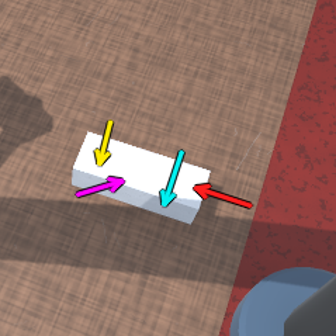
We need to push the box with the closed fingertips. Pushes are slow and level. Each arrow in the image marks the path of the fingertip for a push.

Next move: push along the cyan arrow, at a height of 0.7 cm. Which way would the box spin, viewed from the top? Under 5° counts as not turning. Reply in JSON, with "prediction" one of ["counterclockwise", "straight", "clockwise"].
{"prediction": "clockwise"}
